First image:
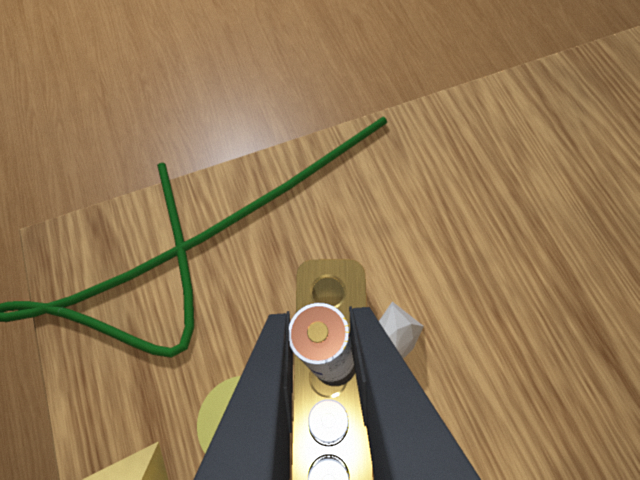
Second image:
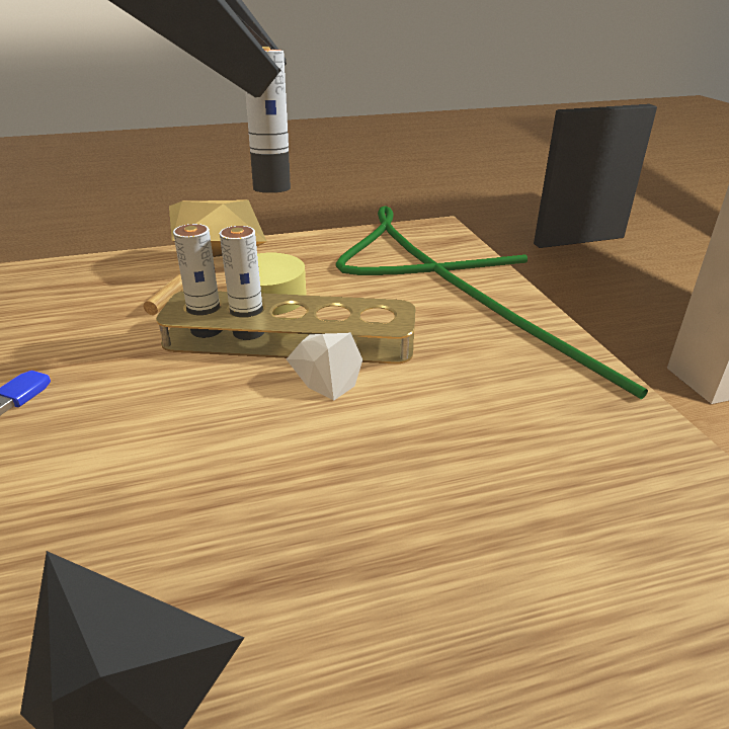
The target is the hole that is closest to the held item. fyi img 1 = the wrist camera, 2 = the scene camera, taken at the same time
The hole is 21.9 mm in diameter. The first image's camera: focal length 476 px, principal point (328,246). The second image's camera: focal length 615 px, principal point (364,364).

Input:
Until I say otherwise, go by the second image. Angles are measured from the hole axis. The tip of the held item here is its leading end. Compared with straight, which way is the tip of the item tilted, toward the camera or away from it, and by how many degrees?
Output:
Toward the camera, 5°
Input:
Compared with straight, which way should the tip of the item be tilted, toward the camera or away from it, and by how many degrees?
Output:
Away from the camera, 5°
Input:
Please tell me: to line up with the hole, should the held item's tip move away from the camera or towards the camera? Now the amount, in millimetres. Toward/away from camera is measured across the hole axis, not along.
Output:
Away, 2.3 mm
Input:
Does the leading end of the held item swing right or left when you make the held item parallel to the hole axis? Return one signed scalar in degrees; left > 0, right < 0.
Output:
-1
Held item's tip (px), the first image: (335,363)
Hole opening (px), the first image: (328,377)
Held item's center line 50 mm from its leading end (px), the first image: (324,343)
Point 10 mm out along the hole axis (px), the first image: (328,375)
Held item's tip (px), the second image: (271,189)
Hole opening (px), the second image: (289,310)
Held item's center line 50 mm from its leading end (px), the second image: (265,92)
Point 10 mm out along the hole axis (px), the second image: (288,296)
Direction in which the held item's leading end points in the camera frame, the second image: [-0.01, 0.88, 0.48]
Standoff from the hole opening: 79.4 mm
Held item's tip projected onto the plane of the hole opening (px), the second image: (281,312)
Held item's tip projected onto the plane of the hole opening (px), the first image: (333,384)
